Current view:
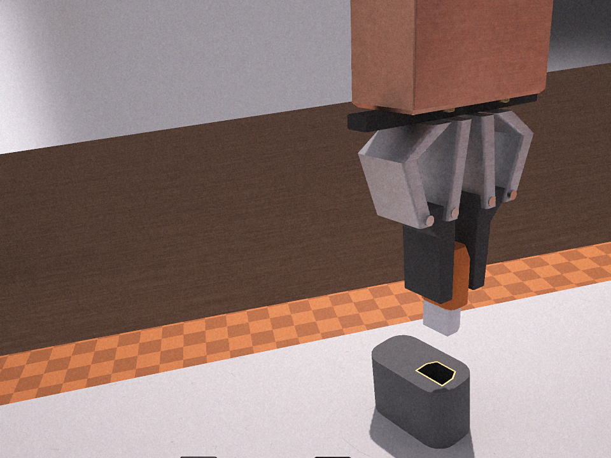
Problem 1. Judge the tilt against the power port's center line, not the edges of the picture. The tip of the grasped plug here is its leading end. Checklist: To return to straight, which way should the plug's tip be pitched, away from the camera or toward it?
The tip should be pitched 5° away from the camera.
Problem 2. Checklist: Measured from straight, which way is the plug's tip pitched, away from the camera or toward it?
The tip is pitched 5° toward the camera.
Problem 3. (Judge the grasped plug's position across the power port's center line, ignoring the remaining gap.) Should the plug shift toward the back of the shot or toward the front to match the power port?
Toward the back
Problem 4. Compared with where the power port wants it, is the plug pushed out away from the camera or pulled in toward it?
Pulled in
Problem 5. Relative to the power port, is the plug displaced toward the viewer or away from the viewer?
Toward the viewer
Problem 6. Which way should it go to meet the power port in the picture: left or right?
Left
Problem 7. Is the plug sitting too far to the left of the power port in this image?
No
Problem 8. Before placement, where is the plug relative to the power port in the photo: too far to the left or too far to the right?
It's too far to the right.
